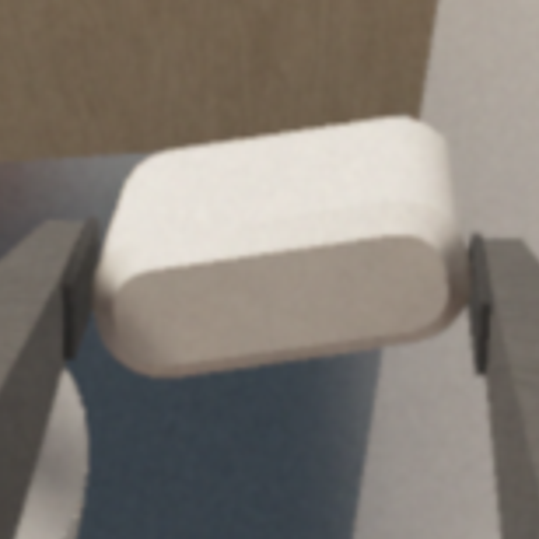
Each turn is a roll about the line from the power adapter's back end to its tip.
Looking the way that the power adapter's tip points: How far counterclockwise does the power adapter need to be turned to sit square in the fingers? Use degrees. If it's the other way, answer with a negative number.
-11.3

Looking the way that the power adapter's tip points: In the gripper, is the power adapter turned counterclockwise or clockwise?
counterclockwise
